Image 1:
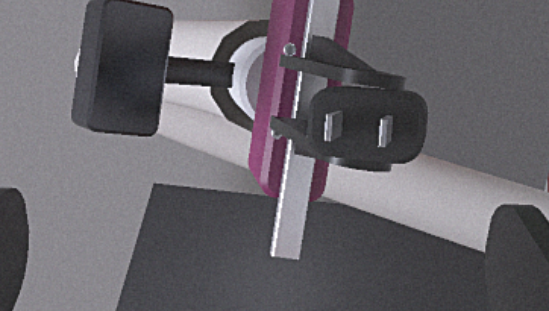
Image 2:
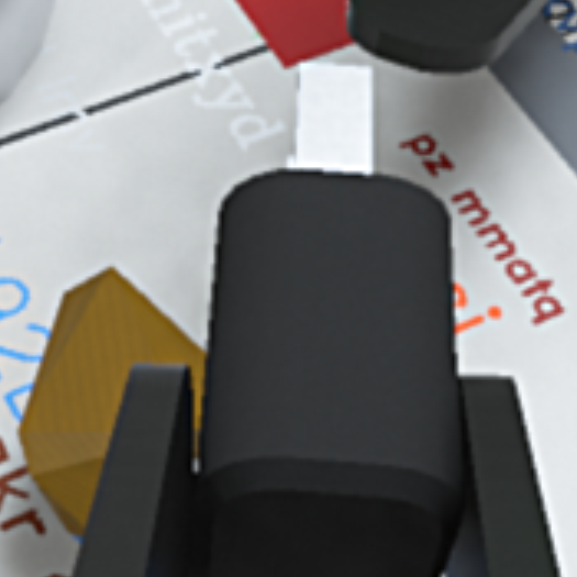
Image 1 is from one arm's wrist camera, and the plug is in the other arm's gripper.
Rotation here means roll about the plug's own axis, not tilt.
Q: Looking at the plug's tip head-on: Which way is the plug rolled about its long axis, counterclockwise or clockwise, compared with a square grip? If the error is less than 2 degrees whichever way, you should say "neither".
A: counterclockwise

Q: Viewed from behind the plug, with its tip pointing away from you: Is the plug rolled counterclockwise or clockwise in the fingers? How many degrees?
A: clockwise, 5 degrees

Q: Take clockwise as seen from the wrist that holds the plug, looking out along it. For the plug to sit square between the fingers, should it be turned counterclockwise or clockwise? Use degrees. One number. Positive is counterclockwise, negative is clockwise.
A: 5

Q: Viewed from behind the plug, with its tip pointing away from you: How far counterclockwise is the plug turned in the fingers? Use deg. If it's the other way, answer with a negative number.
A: -5
